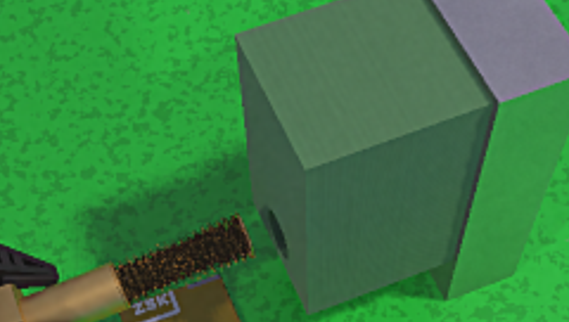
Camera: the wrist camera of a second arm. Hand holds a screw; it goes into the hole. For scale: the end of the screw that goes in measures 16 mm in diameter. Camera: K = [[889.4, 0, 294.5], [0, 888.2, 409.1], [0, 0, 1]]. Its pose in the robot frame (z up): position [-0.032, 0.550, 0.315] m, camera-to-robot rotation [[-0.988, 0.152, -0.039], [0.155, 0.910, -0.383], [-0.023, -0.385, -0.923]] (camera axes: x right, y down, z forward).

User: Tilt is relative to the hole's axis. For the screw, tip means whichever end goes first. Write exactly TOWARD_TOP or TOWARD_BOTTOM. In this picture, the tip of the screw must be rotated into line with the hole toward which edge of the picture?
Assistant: TOWARD_BOTTOM

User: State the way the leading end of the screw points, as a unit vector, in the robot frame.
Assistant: [-0.97, -0.24, 0.06]

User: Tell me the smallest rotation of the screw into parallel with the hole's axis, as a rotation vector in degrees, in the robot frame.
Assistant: [1, -3, 0]

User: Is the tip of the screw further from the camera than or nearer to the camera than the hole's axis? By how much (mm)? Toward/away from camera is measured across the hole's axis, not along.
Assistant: Hard to tell from this view: somewhere between 12 mm nearer and 7 mm further. I'd look again from closer, or from another side.

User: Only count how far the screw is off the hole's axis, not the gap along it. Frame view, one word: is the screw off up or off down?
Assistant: up

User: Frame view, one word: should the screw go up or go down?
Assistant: down

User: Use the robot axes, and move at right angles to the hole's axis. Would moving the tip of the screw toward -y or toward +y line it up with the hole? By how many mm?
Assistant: 0 mm

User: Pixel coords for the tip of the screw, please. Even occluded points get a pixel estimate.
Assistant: [246, 234]

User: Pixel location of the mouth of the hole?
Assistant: [278, 234]

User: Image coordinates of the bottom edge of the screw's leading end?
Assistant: [255, 255]

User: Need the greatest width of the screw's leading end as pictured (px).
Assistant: 46 px

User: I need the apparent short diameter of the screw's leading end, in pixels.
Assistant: 4 px

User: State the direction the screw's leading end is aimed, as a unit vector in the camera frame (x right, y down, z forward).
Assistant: [0.92, -0.39, 0.07]

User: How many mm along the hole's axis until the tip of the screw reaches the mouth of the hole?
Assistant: 11 mm

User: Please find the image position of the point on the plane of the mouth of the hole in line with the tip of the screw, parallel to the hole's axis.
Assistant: [277, 223]
